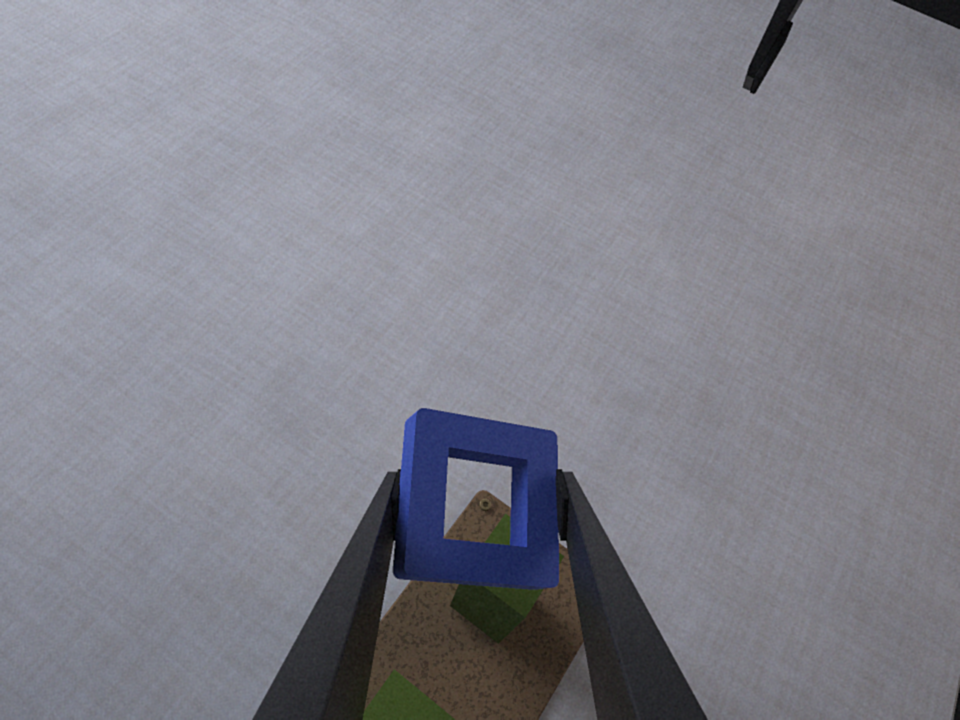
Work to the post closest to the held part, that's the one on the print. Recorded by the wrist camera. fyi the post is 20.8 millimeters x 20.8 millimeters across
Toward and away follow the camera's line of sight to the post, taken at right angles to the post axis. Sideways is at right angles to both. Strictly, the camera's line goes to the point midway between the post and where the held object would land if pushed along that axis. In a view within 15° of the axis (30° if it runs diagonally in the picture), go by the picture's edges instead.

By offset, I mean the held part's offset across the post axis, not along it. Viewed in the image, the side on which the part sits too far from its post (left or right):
Left
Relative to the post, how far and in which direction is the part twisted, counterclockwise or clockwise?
It's twisted 35° counterclockwise.
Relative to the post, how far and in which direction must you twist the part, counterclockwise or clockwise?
Twist it 35° clockwise.
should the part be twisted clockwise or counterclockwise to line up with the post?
clockwise
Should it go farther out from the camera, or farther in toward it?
Farther in toward the camera, 2.1 mm.
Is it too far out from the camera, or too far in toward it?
Too far out from the camera, 2.1 mm.
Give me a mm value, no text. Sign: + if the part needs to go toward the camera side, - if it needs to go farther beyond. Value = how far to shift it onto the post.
2.1
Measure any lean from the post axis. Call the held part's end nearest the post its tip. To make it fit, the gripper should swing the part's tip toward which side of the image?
Right
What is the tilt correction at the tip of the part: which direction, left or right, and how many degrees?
Right, 19°
